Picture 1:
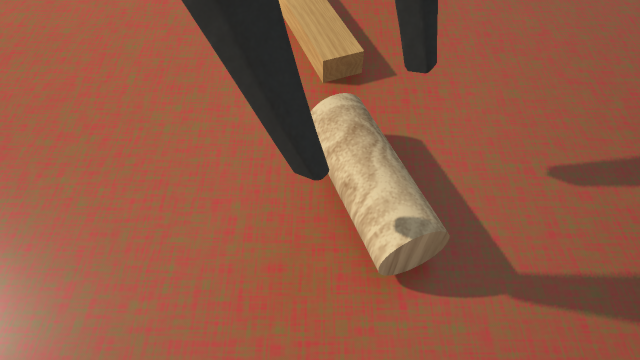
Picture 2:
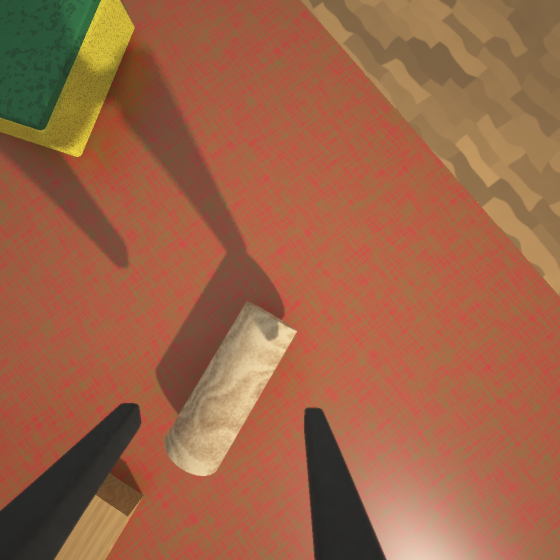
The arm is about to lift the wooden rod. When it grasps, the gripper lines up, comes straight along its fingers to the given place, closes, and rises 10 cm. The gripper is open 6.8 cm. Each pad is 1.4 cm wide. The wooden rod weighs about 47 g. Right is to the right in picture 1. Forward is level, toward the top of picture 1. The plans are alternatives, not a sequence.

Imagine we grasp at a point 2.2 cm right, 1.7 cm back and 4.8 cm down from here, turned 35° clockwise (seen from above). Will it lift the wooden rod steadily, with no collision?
Yes

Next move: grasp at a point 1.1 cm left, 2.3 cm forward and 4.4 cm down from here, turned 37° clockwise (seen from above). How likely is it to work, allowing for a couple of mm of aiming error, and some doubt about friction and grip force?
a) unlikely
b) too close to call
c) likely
c

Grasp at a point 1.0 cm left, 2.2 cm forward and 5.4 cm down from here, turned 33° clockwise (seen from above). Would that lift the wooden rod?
Yes

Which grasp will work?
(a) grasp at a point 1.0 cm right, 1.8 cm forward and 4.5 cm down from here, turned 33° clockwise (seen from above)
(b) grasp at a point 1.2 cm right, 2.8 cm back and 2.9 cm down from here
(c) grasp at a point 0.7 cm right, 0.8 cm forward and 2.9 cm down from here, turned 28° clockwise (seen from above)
(a)

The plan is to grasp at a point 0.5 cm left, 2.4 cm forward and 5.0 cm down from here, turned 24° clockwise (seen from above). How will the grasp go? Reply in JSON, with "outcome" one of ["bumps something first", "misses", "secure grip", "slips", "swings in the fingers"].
{"outcome": "secure grip"}

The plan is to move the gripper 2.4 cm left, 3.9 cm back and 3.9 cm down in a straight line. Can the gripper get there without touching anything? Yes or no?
No
